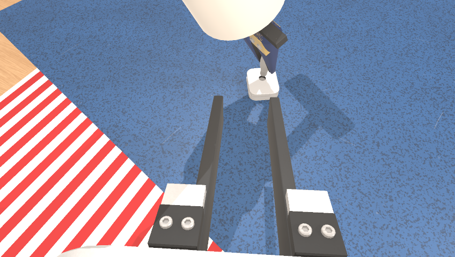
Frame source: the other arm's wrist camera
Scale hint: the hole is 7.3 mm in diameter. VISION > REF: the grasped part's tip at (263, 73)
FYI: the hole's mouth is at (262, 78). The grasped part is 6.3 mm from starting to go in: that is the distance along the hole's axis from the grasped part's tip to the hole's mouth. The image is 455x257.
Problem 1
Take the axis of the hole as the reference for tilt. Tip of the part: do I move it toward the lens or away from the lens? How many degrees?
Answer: Toward the lens, 8°

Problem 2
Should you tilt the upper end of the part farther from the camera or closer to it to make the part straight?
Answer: farther

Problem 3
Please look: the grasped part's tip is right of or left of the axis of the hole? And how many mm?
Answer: right, 0.6 mm

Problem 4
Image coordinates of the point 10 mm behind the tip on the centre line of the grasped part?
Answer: (264, 67)

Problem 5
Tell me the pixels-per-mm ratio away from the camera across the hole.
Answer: 0.7

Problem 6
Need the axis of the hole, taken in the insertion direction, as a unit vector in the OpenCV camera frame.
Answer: [0.02, 0.52, 0.85]

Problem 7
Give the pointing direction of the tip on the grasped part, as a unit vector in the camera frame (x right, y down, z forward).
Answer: [-0.01, 0.40, 0.92]

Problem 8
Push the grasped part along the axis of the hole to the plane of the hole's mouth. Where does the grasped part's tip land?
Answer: (262, 77)

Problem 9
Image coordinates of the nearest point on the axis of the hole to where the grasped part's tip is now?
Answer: (262, 73)
